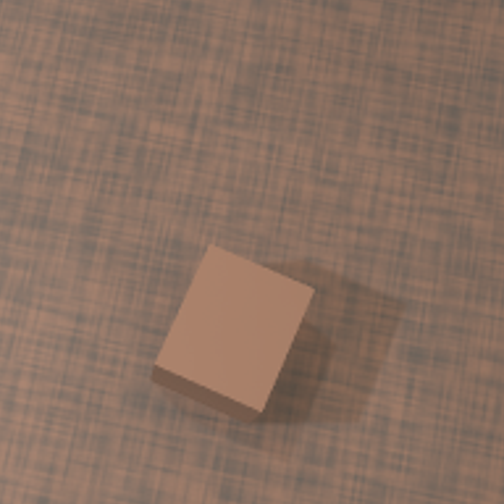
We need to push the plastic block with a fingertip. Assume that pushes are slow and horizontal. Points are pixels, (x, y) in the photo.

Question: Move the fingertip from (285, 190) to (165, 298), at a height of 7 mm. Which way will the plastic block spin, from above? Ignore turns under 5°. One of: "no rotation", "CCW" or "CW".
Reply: CCW
